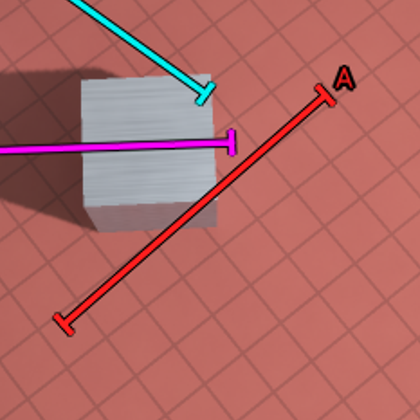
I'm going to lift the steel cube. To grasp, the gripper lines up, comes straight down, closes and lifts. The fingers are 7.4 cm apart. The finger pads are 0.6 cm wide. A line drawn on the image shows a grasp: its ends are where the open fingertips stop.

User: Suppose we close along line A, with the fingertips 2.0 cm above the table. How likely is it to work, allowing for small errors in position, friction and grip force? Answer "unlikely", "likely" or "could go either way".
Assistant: unlikely
